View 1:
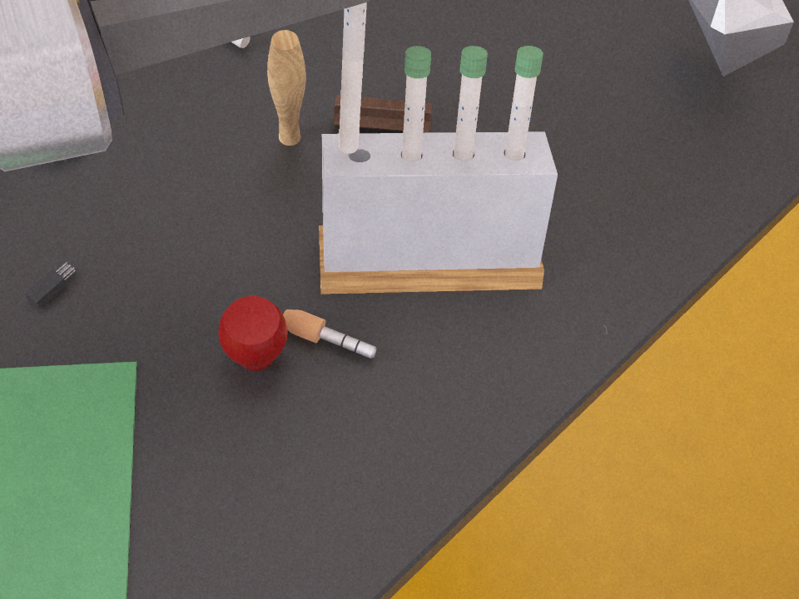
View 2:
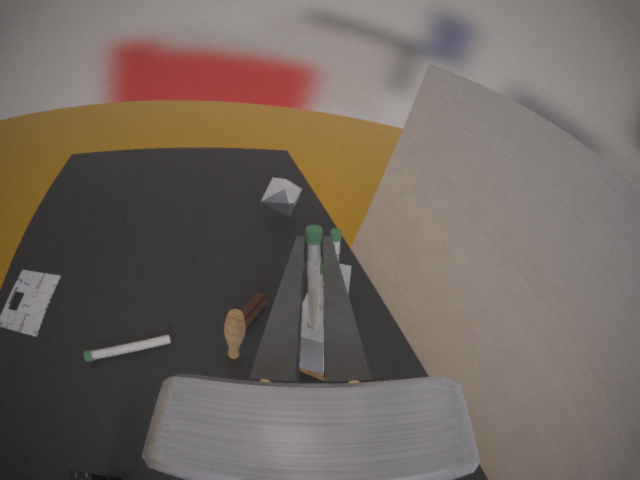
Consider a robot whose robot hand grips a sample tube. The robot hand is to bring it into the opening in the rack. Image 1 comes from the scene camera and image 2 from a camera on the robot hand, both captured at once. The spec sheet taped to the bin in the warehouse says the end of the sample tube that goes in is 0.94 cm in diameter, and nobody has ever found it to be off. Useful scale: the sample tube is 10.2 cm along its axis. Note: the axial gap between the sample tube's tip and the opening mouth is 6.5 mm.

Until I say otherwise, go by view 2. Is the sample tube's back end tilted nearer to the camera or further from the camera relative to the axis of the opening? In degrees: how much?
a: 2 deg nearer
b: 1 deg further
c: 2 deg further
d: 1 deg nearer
c
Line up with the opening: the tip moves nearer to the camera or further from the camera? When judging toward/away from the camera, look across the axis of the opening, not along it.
Further
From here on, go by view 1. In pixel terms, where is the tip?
[348, 148]
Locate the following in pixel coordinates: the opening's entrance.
[359, 155]
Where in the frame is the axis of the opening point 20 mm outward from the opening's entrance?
[360, 121]
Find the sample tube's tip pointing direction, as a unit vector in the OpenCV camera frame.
[-0.08, 0.71, 0.70]
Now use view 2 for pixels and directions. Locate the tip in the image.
[313, 324]
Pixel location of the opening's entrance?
[312, 323]
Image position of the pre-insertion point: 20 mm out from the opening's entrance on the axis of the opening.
[312, 310]
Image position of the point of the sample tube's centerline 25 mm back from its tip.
[313, 306]
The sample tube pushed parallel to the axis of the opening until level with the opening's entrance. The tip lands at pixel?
[313, 328]
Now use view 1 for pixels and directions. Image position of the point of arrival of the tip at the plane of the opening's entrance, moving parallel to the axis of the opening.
[348, 159]
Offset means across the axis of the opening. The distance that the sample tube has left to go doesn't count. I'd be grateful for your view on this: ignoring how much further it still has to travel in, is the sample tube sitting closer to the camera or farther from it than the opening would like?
closer
